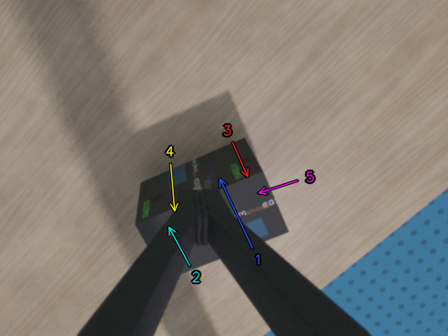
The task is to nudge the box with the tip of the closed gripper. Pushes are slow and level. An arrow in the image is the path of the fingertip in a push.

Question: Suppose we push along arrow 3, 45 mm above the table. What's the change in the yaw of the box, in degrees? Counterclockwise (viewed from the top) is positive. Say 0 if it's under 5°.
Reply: -18

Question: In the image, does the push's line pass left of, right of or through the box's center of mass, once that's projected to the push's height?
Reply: Right of it

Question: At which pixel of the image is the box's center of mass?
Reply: [207, 204]

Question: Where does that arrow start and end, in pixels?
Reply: From [232, 142] to [247, 176]
